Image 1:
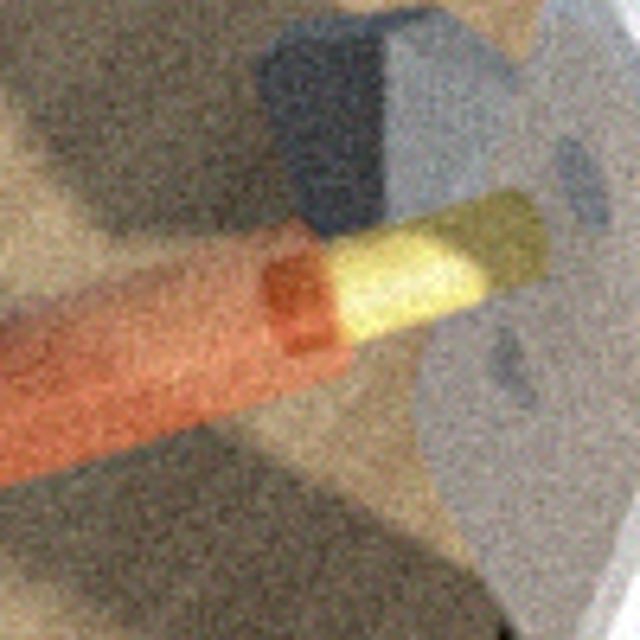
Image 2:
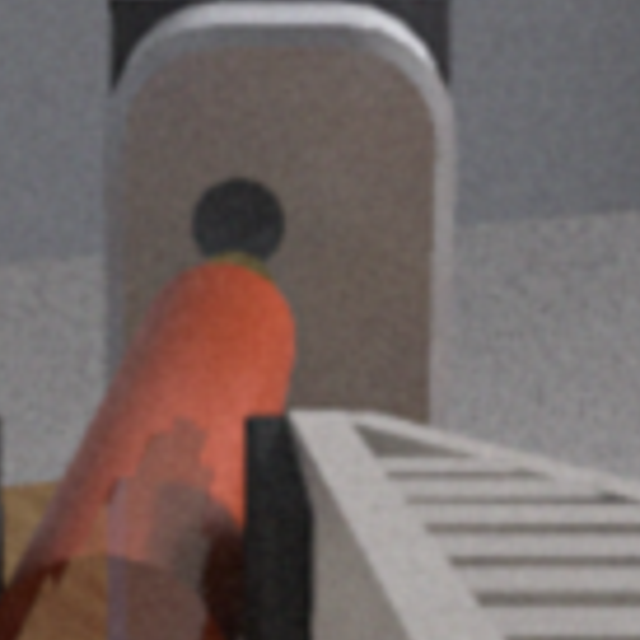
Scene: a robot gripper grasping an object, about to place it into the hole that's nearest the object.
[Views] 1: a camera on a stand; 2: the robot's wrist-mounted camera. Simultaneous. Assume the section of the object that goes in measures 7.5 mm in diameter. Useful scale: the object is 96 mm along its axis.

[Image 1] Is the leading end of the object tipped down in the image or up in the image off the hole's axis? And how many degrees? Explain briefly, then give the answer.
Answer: Leading end at (529, 231)
30 mm back along its center line: (164, 347)
If it were straight, that would be at (173, 364)
The difference has a component of 19.2 px up in the image
At about 13.74 px/mm, that's 19.2 / 13.74 = 1.4 mm
Its back end leans asin(1.4 / 30) = 3° that way, so its leading end points down in the image
Final answer: down, 3°

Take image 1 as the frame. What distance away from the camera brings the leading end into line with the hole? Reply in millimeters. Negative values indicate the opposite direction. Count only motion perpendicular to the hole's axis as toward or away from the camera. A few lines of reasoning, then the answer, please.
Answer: Leading end at (529, 231), hole at (582, 184)
Gap along the axis ≈ 3.2 mm
Pushed straight in, it lands at (566, 218)
Its miss has a component of 27.3 px farther from the camera
Scale that way ≈ 5.28 px/mm
Offset = 27.3 / 5.28 = 5.2 mm
Final answer: -5.2

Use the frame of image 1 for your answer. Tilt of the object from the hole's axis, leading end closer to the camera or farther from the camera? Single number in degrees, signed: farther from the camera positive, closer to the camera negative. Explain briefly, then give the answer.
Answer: Leading end at (529, 231)
30 mm back along its center line: (164, 347)
If it were straight, that would be at (173, 364)
The difference has a component of 2.9 px farther from the camera
At about 4.32 px/mm, that's 2.9 / 4.32 = 0.7 mm
Its back end leans asin(0.7 / 30) = 1° that way, so its leading end points closer to the camera
Final answer: -1
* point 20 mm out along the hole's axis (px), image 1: (345, 272)
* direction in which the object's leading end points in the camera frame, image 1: [0.93, -0.26, 0.26]
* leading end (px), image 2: (233, 295)
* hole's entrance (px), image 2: (238, 224)
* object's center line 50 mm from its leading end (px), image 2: (183, 442)
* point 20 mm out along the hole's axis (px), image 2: (235, 267)
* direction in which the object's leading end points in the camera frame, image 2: [0.11, -0.27, 0.96]
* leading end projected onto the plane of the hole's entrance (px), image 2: (234, 288)
